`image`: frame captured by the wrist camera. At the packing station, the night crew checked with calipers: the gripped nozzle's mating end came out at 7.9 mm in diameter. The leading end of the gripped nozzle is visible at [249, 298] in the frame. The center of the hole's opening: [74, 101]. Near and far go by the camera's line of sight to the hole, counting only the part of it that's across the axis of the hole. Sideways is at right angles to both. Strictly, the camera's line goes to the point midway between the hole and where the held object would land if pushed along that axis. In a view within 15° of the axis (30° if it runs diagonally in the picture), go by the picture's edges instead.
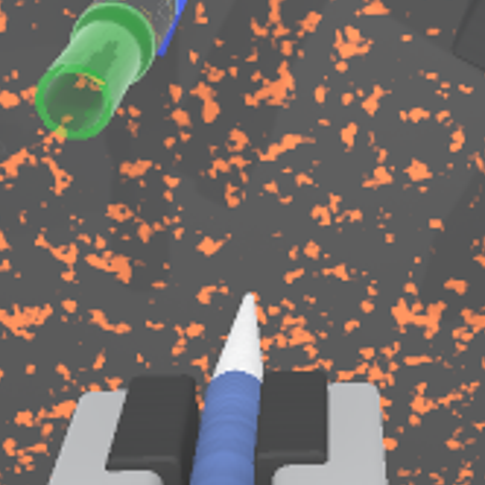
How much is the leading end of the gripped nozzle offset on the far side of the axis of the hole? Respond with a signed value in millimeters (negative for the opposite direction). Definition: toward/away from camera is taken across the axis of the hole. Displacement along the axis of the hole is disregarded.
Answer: 14.2
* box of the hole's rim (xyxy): [44, 72, 104, 130]
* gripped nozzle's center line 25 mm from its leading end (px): [240, 364]
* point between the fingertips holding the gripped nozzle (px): [232, 432]
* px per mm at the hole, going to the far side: 5.8
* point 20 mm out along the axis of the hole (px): [51, 134]
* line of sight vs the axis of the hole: 17°
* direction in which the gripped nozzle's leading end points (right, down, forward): [-0.04, -0.41, 0.91]
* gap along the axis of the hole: 20.3 mm
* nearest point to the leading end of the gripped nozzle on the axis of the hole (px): [51, 135]
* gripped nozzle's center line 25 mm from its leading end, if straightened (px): [240, 364]
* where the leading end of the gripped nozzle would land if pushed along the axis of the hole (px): [255, 253]
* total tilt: 0°
